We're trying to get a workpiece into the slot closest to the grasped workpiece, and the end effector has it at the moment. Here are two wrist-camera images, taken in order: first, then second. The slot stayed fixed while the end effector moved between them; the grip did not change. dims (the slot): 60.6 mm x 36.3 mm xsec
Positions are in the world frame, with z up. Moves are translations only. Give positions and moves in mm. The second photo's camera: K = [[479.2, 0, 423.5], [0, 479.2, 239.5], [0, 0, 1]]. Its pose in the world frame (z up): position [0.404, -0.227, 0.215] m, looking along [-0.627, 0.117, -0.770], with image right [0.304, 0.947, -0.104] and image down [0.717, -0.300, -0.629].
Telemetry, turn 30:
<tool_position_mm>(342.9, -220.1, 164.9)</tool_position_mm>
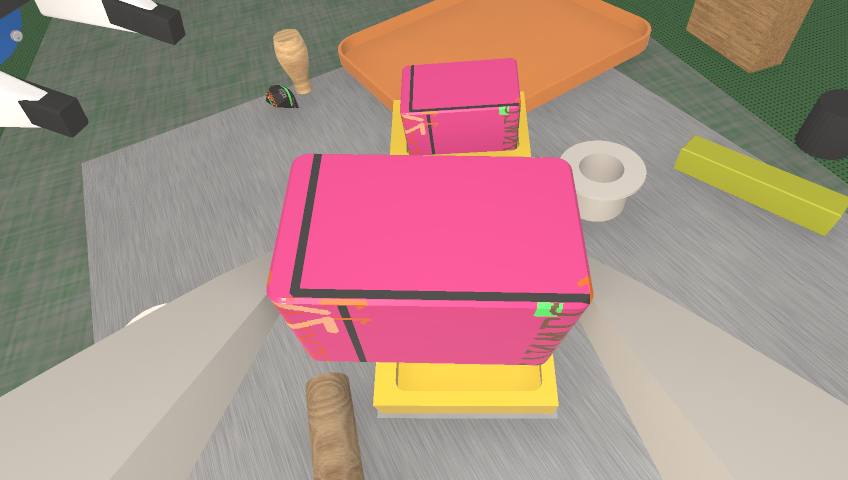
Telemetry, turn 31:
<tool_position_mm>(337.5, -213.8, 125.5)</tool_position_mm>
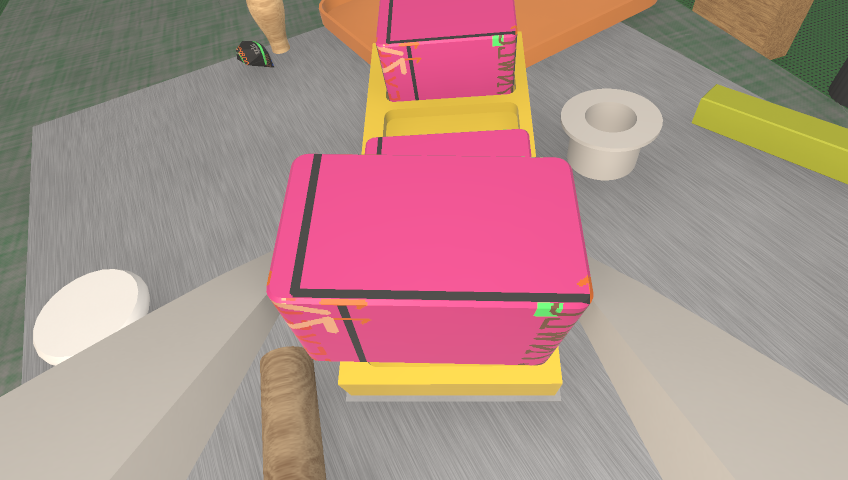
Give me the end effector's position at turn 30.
(342.9, -220.1, 164.9)
